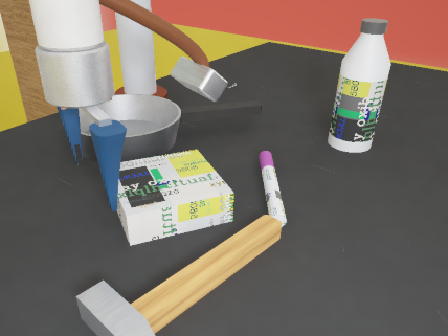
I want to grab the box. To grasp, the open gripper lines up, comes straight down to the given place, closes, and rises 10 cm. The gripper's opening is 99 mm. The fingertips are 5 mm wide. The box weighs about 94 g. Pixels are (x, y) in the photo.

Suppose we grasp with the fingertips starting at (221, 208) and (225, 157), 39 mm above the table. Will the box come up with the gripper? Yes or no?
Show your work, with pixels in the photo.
Way in: clear.
Between the pads: nothing. They close 5 mm short of it.
Answer: No
